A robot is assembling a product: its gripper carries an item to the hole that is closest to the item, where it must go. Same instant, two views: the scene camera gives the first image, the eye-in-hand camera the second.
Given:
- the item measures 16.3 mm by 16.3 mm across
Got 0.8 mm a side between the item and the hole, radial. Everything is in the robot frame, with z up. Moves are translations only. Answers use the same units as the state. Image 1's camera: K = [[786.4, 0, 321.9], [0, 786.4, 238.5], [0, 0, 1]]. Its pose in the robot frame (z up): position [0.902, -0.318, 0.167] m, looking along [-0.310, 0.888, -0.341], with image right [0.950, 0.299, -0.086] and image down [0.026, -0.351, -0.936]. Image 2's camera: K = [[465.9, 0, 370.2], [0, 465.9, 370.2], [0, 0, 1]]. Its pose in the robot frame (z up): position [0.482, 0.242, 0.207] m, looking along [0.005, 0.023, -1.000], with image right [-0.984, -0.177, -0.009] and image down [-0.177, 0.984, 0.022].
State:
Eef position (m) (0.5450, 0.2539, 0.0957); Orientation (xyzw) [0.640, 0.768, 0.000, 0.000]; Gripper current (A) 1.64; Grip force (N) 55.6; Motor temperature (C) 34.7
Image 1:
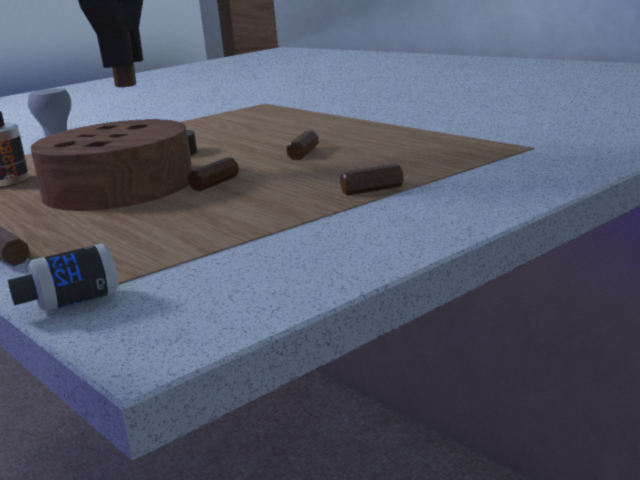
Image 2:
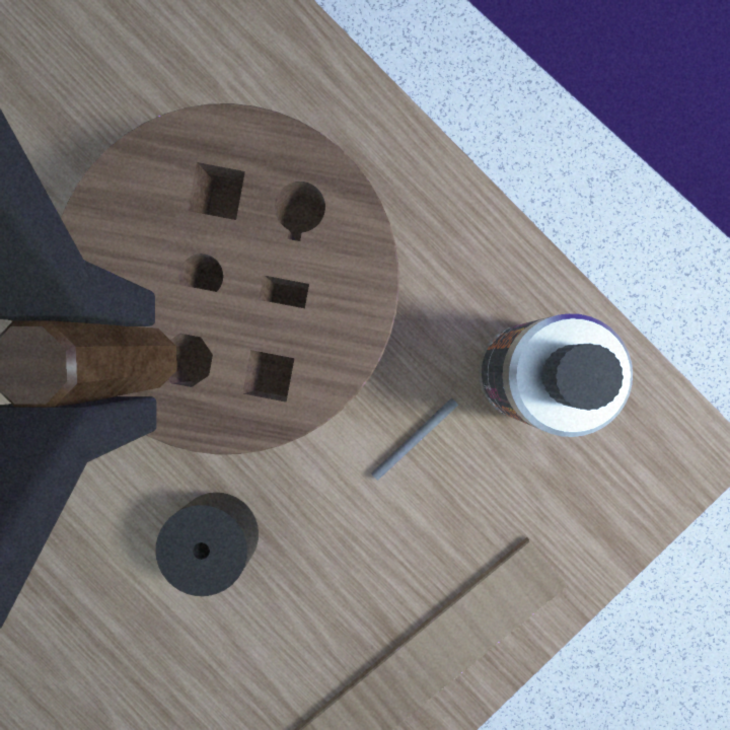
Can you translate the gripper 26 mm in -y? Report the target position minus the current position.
(0.0000, -0.0260, 0.0000)
